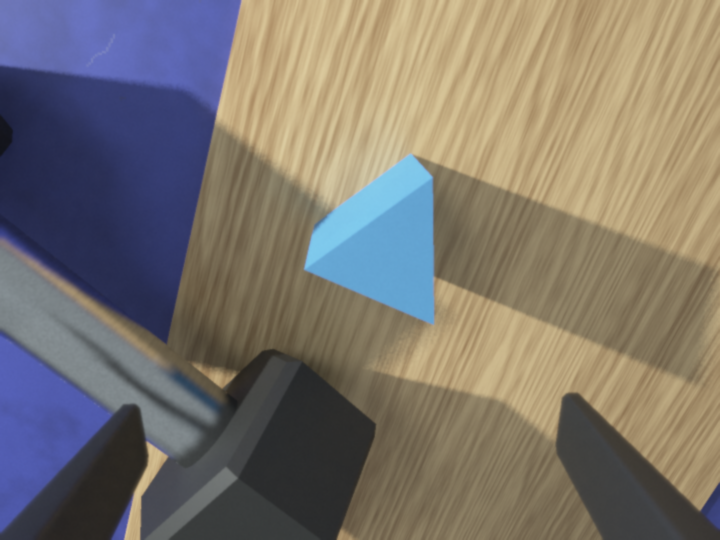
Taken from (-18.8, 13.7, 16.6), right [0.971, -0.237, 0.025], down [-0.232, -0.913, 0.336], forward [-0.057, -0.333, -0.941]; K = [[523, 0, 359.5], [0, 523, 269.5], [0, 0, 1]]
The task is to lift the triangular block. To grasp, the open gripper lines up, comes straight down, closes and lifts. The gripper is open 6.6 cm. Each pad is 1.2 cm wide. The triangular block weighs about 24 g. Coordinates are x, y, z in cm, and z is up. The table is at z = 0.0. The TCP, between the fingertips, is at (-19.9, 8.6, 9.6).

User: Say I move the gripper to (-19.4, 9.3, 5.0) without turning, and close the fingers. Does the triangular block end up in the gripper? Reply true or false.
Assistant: false

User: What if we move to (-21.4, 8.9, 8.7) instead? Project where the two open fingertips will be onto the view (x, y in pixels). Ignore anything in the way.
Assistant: (79, 408) and (457, 398)
